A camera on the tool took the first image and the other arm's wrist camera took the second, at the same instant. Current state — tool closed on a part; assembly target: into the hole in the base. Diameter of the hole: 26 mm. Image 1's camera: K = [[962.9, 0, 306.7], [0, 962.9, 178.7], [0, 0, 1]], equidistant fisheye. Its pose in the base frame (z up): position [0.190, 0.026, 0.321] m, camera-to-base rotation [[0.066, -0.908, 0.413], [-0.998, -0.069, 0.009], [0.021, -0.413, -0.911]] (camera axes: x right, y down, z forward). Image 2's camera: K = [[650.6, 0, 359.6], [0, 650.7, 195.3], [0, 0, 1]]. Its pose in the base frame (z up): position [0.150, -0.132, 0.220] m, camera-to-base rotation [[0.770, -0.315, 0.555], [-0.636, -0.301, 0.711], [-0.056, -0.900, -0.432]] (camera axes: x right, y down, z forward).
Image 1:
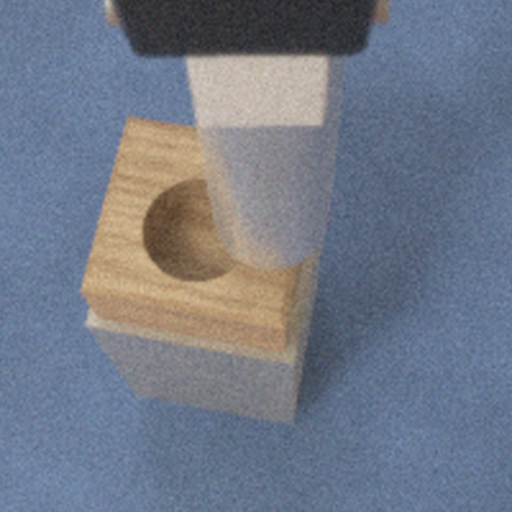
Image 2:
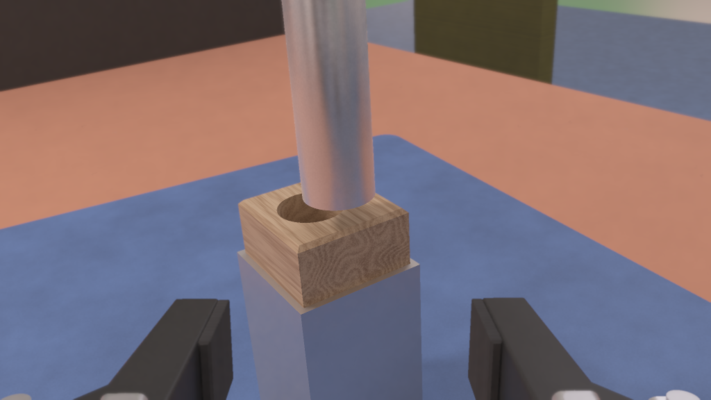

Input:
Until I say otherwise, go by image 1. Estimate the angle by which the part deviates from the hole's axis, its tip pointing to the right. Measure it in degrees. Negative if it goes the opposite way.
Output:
0
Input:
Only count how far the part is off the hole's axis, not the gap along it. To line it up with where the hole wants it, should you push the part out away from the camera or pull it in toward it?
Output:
Push out
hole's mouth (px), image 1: (196, 229)
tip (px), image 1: (271, 215)
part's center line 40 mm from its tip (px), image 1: (268, 133)
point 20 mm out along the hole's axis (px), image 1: (189, 195)
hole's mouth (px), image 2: (311, 206)
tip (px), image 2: (338, 194)
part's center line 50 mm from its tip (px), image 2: (327, 52)
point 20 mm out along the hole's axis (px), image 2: (306, 157)
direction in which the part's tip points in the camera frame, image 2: [0.06, 0.90, 0.43]
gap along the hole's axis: 11.0 mm
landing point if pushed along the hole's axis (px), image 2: (341, 221)
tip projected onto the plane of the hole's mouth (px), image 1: (271, 232)
